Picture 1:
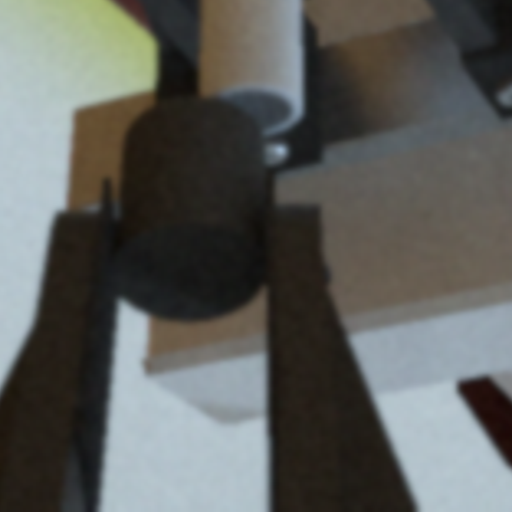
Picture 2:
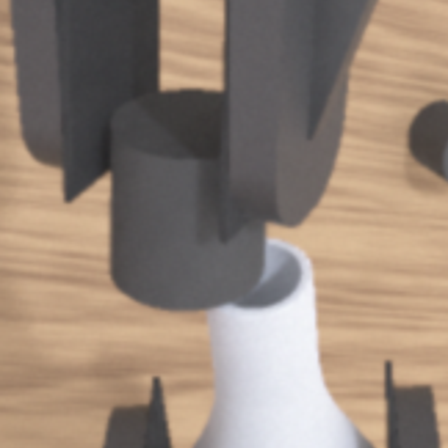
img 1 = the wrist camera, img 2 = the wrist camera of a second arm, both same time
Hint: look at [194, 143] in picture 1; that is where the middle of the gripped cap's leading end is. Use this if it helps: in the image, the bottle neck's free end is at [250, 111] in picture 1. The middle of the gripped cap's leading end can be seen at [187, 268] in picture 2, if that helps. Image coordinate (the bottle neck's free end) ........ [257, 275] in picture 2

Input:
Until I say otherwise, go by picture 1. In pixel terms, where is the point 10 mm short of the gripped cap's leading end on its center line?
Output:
[191, 227]
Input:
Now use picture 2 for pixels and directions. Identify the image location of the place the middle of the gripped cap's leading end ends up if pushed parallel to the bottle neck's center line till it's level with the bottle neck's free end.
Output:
[189, 282]
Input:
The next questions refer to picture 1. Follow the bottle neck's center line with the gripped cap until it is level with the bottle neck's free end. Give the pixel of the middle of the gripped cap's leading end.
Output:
[195, 127]
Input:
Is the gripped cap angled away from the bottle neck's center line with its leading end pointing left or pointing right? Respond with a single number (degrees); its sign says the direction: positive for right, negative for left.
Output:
0
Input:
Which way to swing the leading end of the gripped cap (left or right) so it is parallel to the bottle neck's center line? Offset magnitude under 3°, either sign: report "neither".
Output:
neither
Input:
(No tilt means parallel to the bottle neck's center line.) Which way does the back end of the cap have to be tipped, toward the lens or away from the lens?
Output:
Away from the lens
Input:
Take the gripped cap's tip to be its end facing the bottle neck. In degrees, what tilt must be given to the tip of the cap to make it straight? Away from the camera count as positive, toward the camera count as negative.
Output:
-14°
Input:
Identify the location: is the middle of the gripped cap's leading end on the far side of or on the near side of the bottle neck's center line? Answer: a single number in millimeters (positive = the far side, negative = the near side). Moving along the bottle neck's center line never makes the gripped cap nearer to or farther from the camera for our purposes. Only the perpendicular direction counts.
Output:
+3
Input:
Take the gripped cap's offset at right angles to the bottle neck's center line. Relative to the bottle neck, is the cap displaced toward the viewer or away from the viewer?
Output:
Away from the viewer
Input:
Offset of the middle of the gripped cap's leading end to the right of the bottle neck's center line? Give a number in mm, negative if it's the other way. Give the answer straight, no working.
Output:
-5
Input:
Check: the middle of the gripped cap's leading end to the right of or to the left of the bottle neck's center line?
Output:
Left
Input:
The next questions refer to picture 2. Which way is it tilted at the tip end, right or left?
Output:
left
